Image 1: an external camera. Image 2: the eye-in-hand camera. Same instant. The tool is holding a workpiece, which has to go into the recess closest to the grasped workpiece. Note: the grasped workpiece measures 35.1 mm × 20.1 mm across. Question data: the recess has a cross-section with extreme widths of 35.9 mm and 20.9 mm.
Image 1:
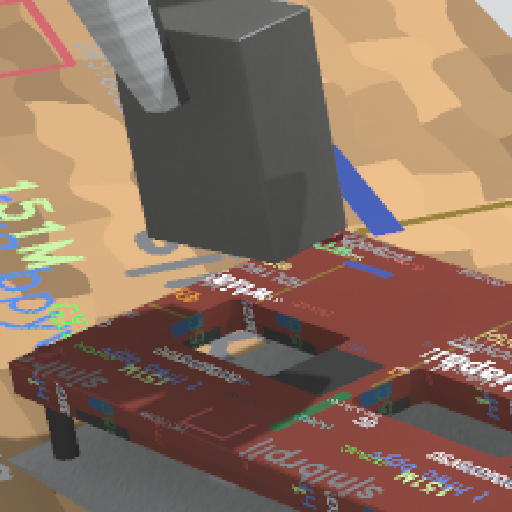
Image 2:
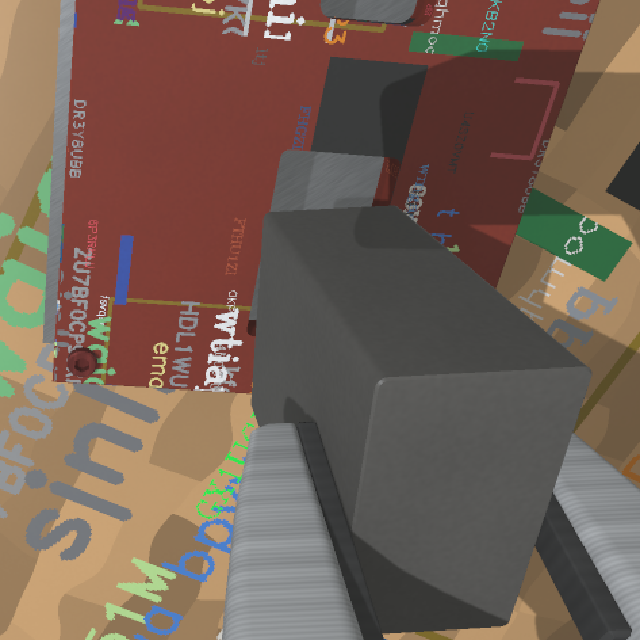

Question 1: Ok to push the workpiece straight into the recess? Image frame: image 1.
Not yet. Twist the workpiece 7° clockwise, as seen from its back end. Move the workpiece 2.2 mm left and 5.5 mm closer to the camera. Then guide it straight in.
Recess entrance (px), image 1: (251, 335)
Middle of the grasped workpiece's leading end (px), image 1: (247, 232)
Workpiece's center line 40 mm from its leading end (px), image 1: (210, 33)
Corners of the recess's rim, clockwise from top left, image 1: (151, 333), (235, 297), (353, 338), (268, 377)
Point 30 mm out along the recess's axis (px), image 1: (228, 191)
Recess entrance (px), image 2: (319, 252)
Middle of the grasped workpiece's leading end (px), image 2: (319, 313)
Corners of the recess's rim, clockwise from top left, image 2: (282, 148), (402, 158), (352, 342), (245, 335)
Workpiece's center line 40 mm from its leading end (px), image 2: (432, 489)
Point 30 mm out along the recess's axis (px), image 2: (381, 330)
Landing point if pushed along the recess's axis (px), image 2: (288, 266)
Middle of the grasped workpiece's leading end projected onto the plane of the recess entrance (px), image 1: (261, 323)
